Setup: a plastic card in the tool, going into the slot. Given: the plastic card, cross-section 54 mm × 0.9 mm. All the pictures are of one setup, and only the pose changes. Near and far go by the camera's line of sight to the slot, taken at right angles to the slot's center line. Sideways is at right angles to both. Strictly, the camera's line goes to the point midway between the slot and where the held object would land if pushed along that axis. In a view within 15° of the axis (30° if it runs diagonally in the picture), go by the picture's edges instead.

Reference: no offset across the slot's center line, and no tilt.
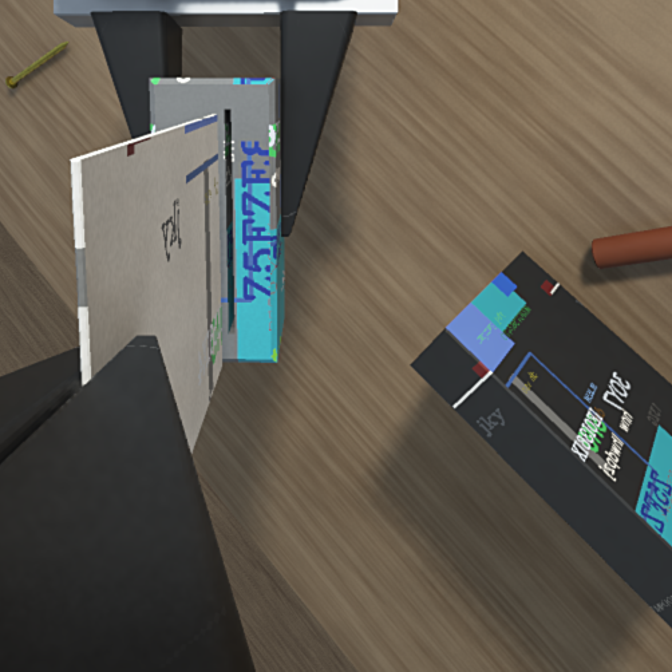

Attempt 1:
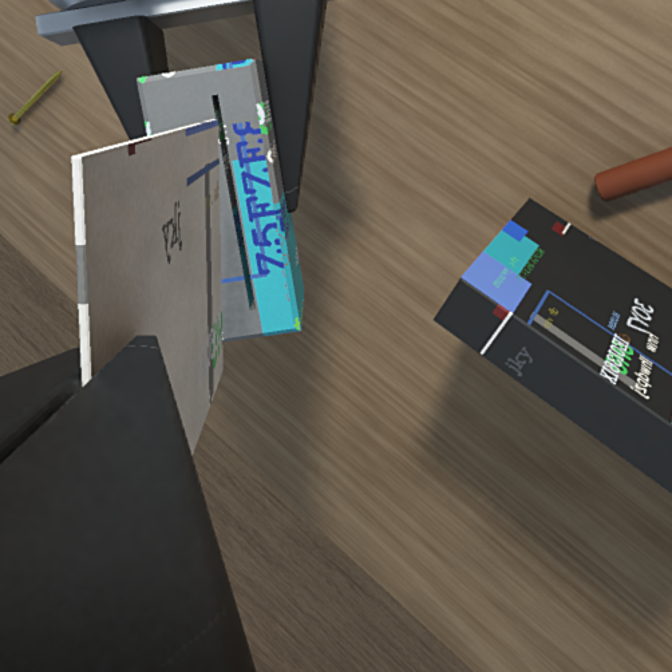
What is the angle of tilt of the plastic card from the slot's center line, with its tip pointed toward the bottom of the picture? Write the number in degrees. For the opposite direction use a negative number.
1
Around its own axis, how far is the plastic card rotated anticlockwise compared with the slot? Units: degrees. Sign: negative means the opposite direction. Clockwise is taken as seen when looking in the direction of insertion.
-9
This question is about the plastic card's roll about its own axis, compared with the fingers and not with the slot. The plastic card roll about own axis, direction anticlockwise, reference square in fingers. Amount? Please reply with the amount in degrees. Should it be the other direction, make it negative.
0
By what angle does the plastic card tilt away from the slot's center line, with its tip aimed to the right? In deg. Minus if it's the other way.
0
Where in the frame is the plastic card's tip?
(218, 247)
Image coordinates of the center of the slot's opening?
(234, 204)

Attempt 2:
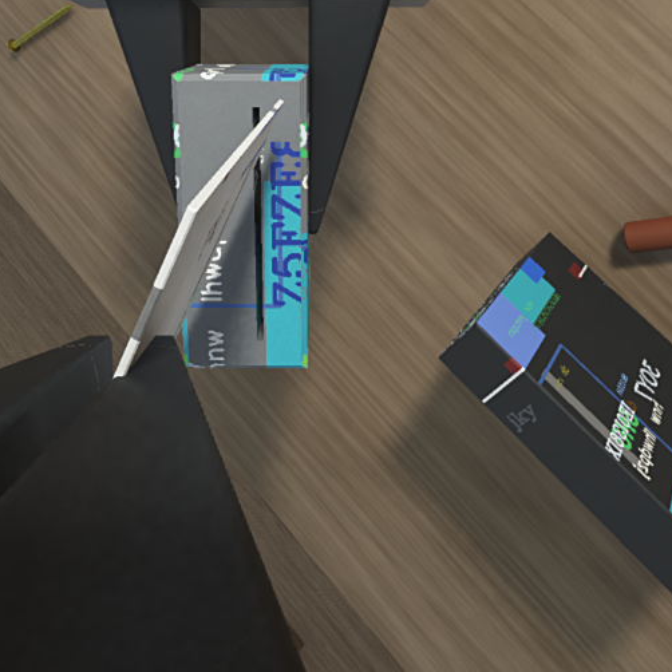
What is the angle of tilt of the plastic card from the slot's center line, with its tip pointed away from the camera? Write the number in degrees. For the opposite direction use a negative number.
-1
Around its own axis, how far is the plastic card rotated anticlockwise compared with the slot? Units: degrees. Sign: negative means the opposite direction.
-25
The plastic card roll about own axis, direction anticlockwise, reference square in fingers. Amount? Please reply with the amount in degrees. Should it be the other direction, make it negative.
-25
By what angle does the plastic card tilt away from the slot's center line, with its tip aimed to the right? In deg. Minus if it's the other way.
2
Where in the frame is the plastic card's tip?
(229, 217)
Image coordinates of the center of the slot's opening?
(258, 228)

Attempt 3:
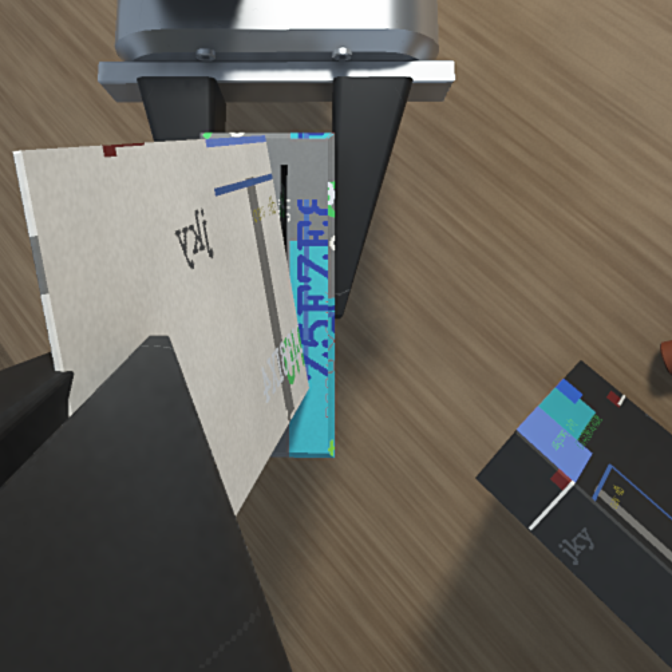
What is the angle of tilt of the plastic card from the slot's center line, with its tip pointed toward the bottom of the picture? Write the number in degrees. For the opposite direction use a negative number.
-9
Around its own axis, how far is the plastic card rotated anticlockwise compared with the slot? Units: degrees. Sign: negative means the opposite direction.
9
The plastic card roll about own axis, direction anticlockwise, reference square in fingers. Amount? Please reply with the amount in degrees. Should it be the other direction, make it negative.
10
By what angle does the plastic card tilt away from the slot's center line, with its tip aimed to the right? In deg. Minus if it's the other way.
11
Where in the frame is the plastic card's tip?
(285, 263)
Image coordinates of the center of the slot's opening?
(283, 291)

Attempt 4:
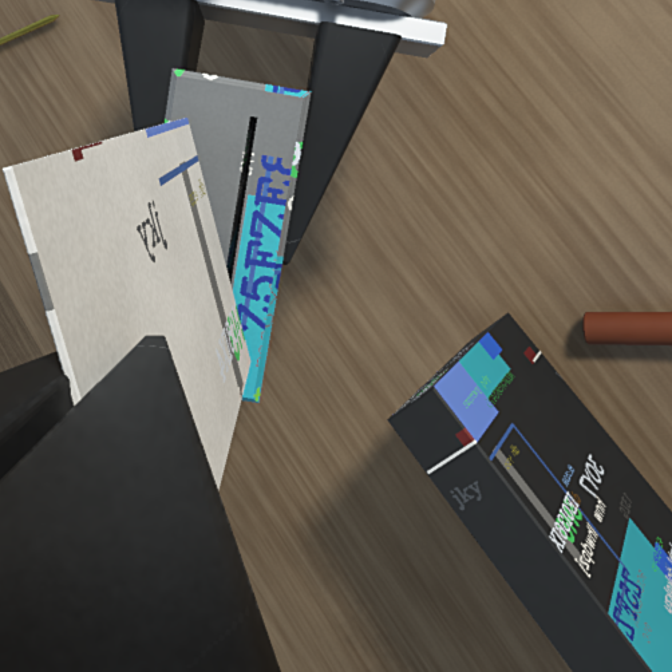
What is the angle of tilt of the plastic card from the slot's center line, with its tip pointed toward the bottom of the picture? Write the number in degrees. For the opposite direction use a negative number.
-1
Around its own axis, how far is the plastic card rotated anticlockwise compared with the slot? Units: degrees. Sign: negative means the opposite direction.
23
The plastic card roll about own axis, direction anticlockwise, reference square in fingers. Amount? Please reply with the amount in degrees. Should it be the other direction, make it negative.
13
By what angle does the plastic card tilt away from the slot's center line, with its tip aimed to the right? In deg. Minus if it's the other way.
3
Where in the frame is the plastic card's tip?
(218, 242)
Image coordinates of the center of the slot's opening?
(233, 243)

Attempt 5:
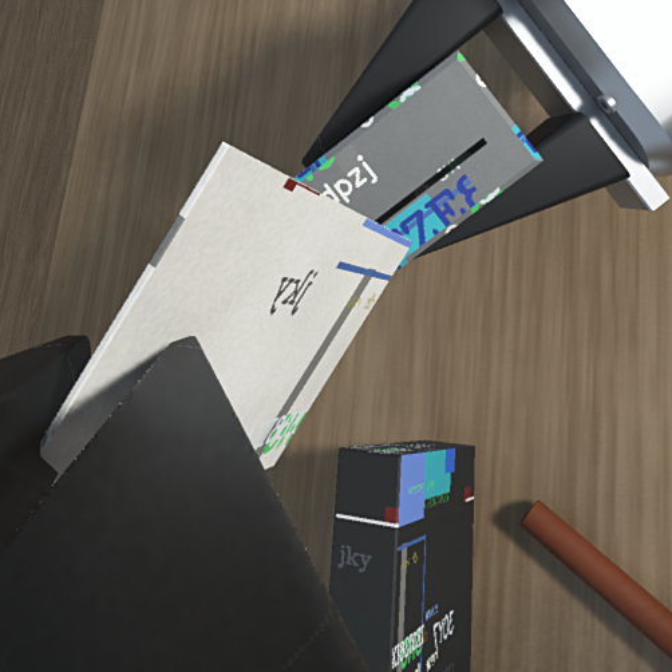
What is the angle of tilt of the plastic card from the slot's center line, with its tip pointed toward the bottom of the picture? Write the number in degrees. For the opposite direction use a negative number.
15
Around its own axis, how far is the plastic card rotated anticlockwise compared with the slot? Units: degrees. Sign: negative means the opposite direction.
21
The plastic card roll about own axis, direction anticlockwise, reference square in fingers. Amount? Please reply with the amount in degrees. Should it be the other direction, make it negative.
-34
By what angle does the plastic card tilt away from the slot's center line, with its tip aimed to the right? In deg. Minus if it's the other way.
16
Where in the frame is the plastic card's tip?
(341, 353)
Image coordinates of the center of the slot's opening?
(381, 219)

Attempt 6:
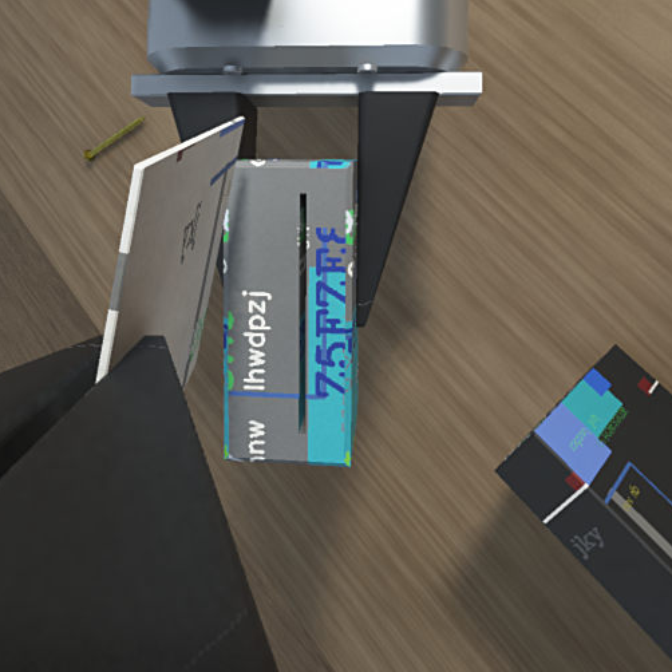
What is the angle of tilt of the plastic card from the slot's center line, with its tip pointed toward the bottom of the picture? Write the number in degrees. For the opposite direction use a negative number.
-5
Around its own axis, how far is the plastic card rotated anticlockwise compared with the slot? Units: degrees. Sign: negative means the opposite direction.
-12
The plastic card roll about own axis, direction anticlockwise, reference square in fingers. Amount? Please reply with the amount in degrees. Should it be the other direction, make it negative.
-12
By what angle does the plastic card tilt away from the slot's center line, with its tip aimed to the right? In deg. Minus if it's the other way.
-5
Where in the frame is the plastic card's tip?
(217, 242)
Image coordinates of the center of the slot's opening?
(302, 314)
